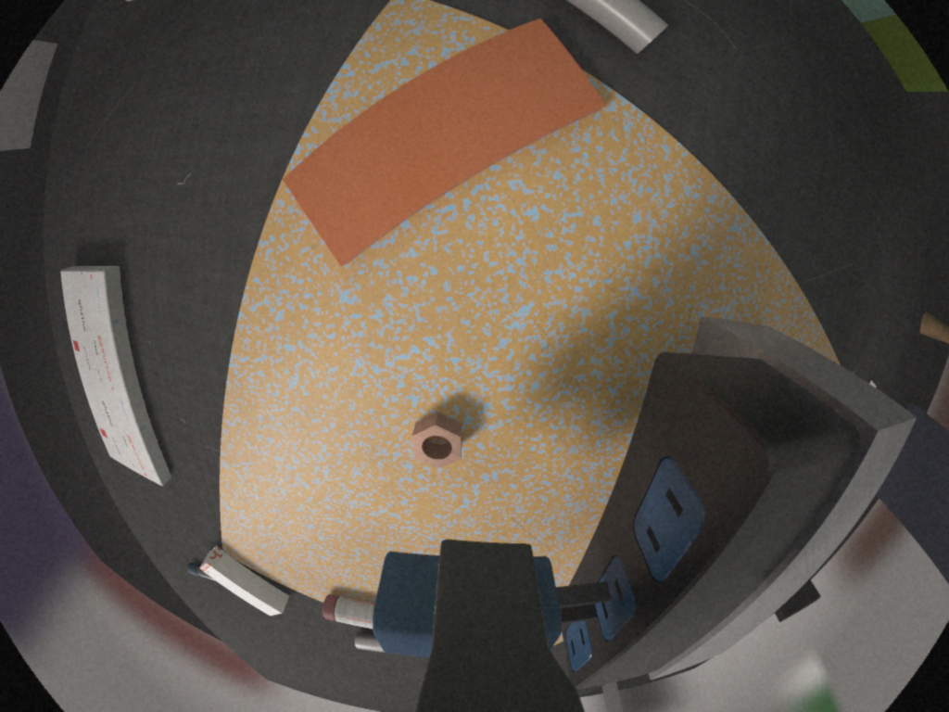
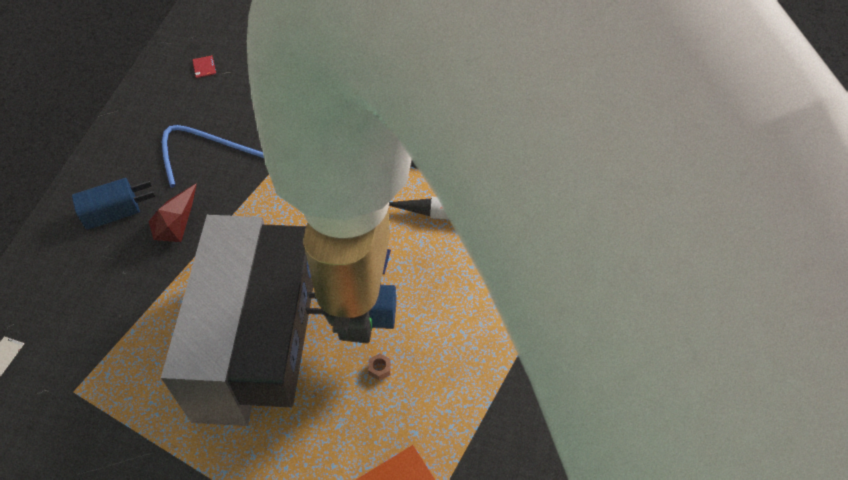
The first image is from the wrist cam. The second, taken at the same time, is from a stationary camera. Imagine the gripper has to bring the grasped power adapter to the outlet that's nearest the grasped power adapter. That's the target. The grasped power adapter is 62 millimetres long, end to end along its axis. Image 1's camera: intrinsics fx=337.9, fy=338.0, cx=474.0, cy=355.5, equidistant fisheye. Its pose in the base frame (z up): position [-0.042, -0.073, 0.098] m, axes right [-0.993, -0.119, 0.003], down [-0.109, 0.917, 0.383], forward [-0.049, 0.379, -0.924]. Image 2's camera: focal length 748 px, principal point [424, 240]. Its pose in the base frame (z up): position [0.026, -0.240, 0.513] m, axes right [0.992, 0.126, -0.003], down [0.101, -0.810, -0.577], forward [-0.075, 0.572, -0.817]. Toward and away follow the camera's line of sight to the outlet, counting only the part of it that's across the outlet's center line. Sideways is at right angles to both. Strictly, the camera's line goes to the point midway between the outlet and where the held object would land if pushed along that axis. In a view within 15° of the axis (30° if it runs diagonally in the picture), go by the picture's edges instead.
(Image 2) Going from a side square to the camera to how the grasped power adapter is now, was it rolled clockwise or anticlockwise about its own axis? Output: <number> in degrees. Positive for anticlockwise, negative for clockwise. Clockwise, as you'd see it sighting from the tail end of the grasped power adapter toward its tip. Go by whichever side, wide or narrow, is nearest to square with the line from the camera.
-30
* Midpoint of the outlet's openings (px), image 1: [611, 600]
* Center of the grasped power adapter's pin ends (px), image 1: [602, 600]
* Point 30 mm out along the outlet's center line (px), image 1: [511, 610]
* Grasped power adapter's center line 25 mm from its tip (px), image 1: [518, 609]
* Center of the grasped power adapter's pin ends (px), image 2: [307, 302]
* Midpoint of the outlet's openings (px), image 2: [303, 302]
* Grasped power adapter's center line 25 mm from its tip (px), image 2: [342, 304]
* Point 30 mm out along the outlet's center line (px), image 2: [345, 304]
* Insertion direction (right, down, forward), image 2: [-1.00, -0.05, 0.04]
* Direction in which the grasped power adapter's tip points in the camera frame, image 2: [-1.00, -0.05, 0.04]
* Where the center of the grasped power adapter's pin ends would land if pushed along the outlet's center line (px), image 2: [303, 302]
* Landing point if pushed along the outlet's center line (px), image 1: [611, 599]
